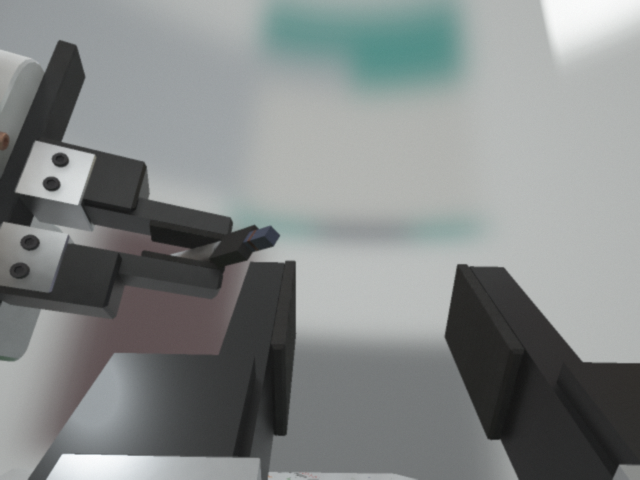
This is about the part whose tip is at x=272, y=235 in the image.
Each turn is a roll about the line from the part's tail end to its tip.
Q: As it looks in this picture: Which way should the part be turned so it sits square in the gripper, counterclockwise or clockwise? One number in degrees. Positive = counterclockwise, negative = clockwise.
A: 24
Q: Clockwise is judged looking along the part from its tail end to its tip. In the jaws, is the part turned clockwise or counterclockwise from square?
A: Counterclockwise
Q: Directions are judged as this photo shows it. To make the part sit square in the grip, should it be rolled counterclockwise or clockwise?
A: Counterclockwise
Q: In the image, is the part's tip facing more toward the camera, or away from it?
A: Toward
